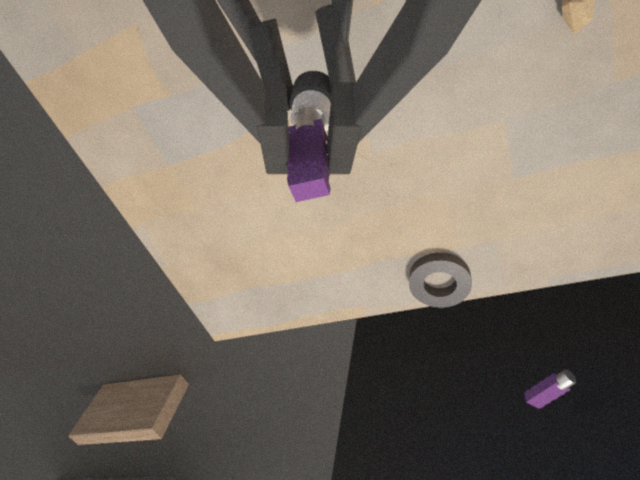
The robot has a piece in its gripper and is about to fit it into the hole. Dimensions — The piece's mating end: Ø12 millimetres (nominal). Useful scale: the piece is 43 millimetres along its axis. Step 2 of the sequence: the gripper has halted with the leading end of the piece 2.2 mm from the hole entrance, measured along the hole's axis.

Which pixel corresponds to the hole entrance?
(310, 120)
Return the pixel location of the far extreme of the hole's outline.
(308, 133)
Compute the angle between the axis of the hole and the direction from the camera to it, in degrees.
37
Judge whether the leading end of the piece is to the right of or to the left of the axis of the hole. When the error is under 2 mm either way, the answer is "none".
none
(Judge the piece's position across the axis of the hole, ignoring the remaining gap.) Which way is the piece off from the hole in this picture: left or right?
left
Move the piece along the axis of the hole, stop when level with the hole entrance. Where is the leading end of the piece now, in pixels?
(308, 115)
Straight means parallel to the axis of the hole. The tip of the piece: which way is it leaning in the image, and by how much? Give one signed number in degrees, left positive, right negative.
6°
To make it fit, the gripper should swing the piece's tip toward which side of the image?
Right
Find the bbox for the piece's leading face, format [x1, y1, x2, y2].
[294, 107, 320, 129]
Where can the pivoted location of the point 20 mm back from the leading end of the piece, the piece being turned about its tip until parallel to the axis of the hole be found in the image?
(303, 149)
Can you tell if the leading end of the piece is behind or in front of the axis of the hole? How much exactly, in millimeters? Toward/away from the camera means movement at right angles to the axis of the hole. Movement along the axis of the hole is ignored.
2.4 mm in front
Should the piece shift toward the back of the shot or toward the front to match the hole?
Toward the back
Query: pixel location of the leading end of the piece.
(307, 119)
